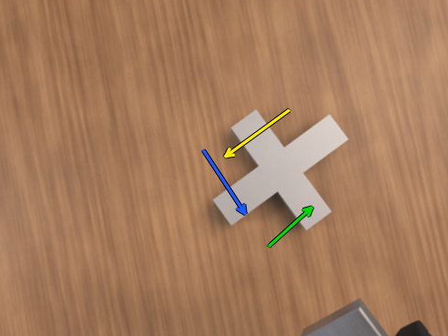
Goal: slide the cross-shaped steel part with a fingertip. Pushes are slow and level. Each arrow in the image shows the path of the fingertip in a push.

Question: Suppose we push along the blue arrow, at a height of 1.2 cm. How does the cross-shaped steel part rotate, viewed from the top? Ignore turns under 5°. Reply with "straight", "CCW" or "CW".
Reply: CCW
